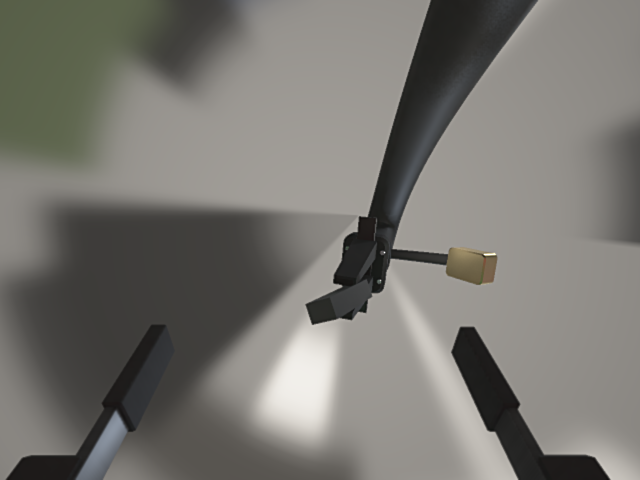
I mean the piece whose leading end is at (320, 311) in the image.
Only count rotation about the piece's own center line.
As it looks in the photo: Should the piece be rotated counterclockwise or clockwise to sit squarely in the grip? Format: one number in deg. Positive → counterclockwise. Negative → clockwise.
-27

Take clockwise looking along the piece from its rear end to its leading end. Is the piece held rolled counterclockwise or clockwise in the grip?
Clockwise

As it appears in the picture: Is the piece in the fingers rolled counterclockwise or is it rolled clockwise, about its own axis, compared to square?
Counterclockwise

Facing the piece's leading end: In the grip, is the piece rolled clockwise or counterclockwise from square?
Counterclockwise

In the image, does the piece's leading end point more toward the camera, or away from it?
Toward
